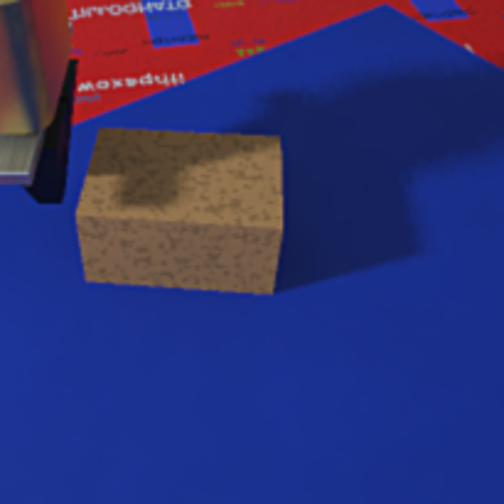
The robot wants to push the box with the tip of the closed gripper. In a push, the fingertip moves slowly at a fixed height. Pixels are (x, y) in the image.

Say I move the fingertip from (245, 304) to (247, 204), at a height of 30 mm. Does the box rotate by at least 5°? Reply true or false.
true
